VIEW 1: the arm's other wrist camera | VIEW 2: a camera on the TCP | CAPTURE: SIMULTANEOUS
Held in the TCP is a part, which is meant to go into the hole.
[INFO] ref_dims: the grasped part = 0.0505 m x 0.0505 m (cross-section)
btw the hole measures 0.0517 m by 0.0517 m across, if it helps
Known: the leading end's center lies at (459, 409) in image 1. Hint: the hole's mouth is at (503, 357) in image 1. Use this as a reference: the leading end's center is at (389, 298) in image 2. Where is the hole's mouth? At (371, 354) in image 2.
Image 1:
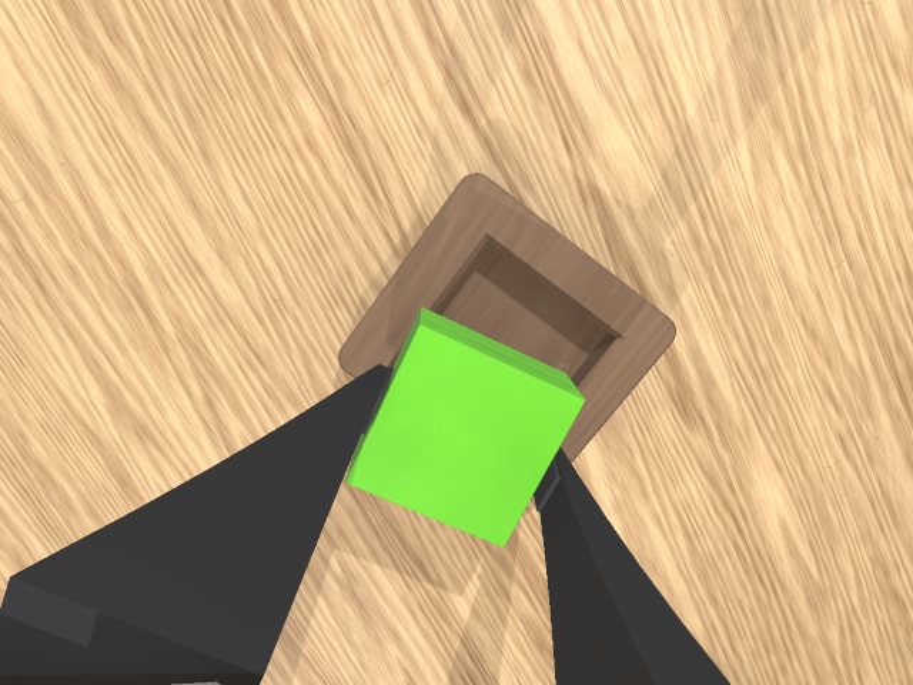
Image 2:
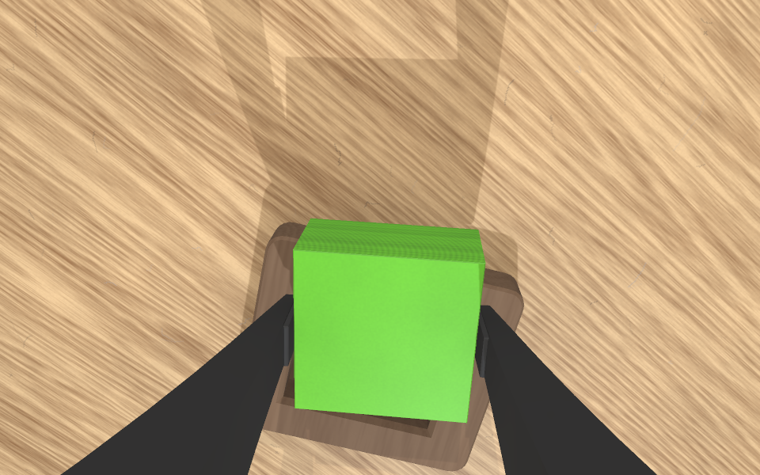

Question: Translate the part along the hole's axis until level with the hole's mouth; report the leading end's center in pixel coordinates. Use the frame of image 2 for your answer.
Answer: (389, 297)

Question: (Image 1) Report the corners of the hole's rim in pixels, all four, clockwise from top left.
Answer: (487, 241), (618, 339), (517, 463), (389, 374)

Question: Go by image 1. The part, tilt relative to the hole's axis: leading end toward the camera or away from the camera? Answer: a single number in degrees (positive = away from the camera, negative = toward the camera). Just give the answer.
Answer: -1

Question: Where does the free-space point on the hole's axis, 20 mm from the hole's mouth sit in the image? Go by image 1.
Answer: (509, 374)

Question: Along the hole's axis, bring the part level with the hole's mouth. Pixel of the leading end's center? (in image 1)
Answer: (459, 408)

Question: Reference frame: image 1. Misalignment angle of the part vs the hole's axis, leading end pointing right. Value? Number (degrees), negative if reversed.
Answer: -1

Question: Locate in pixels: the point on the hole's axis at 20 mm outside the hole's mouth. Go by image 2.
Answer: (367, 390)

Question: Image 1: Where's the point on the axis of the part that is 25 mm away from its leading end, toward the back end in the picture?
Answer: (463, 441)

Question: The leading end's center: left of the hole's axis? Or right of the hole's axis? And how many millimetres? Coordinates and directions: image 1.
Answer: left, 16.7 mm

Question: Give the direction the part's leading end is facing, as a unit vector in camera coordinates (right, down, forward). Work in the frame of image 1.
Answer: [-0.04, -0.24, 0.97]

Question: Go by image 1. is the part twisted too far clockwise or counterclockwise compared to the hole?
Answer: counterclockwise

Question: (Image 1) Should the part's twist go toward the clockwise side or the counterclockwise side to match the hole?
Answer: clockwise

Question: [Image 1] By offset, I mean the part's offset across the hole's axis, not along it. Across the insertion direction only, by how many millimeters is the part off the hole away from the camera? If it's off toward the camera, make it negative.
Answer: +14.2 mm

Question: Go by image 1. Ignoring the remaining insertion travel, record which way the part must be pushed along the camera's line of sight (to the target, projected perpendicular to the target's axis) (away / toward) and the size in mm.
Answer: Toward, 14.2 mm

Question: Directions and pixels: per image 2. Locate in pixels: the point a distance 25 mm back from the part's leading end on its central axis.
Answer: (384, 339)

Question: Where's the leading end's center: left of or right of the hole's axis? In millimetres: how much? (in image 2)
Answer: right, 4.0 mm

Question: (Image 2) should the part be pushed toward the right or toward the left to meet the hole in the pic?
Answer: toward the left
